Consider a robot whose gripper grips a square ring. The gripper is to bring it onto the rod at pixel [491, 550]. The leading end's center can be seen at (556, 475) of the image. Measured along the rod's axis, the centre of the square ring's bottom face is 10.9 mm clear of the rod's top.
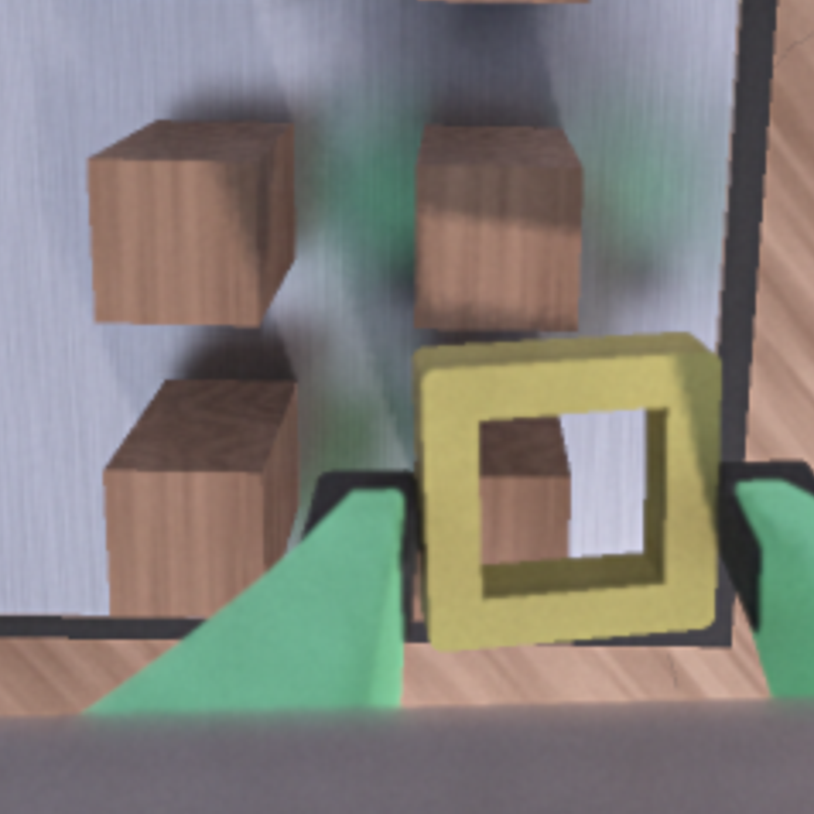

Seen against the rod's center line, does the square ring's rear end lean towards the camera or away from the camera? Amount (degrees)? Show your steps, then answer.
Leading end at (556, 475)
10 mm back along its center line: (580, 515)
If it were straight, that would be at (563, 514)
The difference has a component of 2.8 px away from the camera
At about 11.14 px/mm, that's 2.8 / 11.14 = 0.3 mm
Its rear end leans asin(0.3 / 10) = 2° that way, so its leading end points towards the camera
=> Away, 2°
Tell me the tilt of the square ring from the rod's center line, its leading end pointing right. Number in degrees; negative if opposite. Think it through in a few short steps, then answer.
Leading end at (556, 475)
10 mm back along its center line: (580, 515)
If it were straight, that would be at (563, 514)
The difference has a component of 17.3 px right
At about 11.91 px/mm, that's 17.3 / 11.91 = 1.5 mm
Its rear end leans asin(1.5 / 10) = 9° that way, so its leading end points left
=> -9
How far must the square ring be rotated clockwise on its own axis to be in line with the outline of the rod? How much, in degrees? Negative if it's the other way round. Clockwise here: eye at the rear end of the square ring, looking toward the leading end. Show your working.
Across its leading end, its midline runs from (415, 485) to (693, 464)
Matched to the rod, that would run from (415, 480) to (693, 470)
So it's rolled about 2° counterclockwise
=> 2
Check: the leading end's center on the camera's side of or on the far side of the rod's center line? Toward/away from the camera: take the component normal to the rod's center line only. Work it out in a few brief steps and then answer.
Leading end at (556, 475), rod at (491, 550)
Gap along the axis ≈ 10.9 mm
Pushed straight on, it lands at (549, 437)
Its miss has a component of 106.2 px towards the camera
Scale that way ≈ 9.59 px/mm
Offset = 106.2 / 9.59 = 11.1 mm
=> Camera's side
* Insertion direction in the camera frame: [-0.01, -0.28, 0.96]
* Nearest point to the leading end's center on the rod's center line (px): (492, 595)
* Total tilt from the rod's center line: 8°
